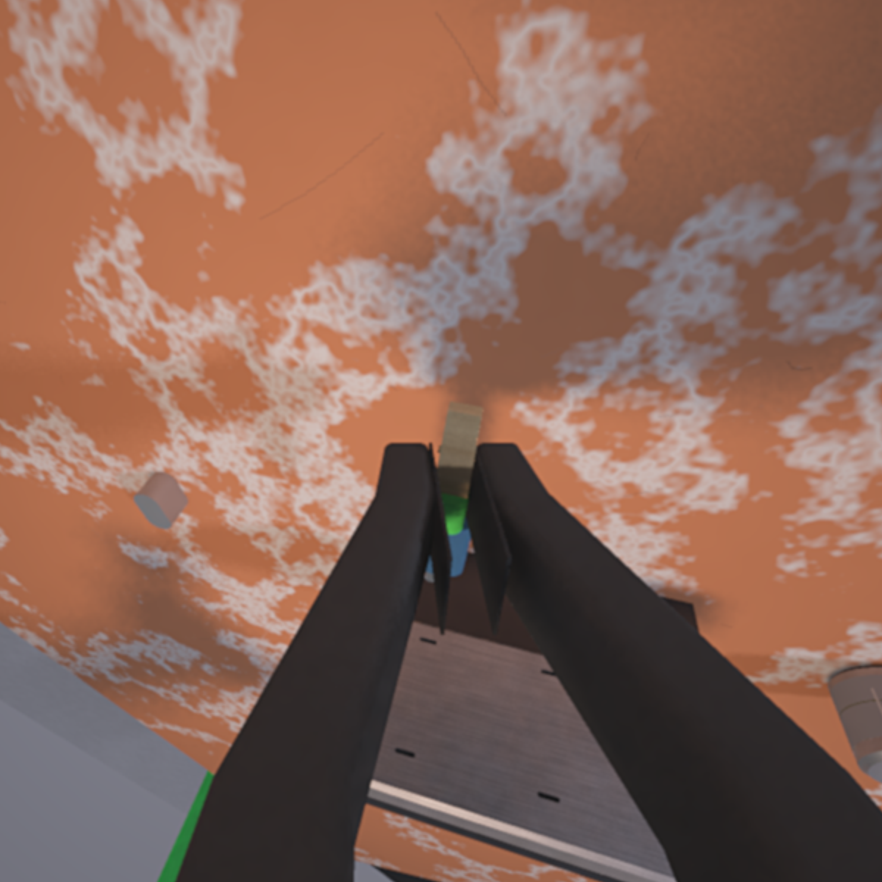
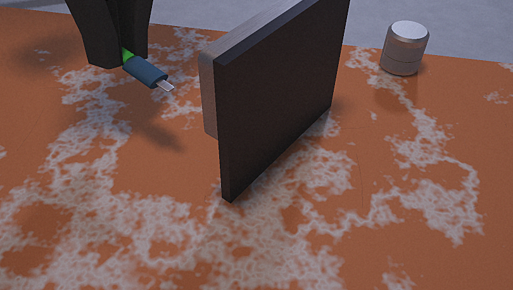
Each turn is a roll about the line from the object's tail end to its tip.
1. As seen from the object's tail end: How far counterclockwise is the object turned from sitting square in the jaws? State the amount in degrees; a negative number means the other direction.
-16
